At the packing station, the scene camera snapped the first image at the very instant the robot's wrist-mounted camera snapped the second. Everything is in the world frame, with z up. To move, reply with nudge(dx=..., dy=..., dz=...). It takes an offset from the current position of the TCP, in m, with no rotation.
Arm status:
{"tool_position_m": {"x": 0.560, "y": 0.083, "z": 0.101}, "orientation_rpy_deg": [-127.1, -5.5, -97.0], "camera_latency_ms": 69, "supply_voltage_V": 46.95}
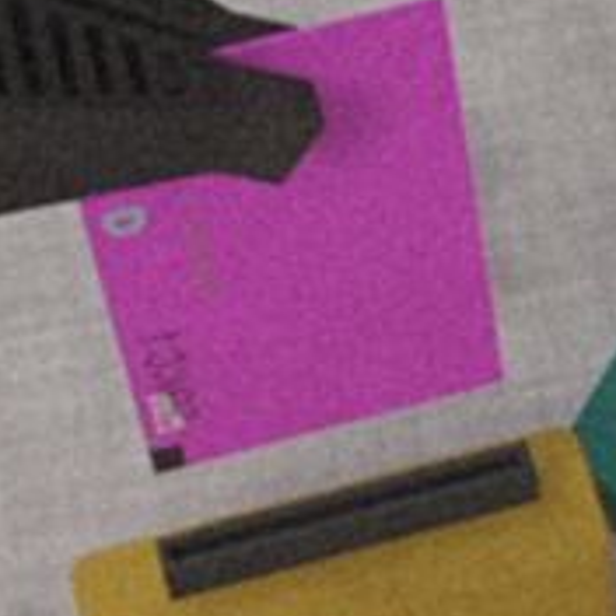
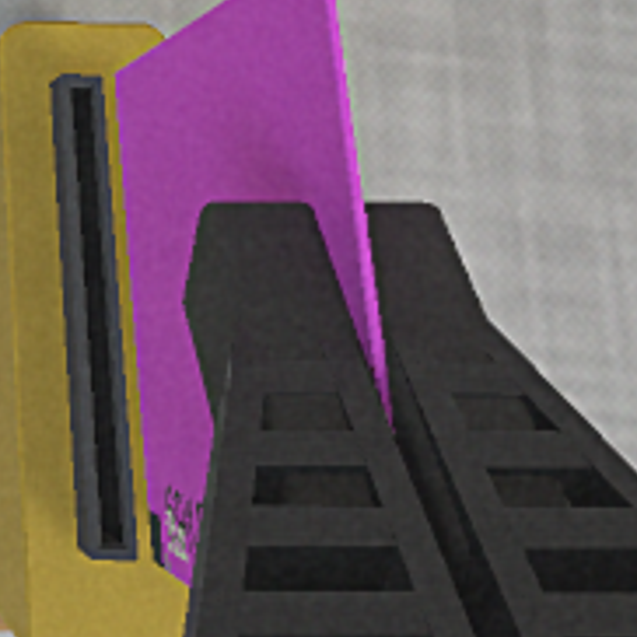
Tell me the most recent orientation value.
[-127.1, -5.5, -97.0]
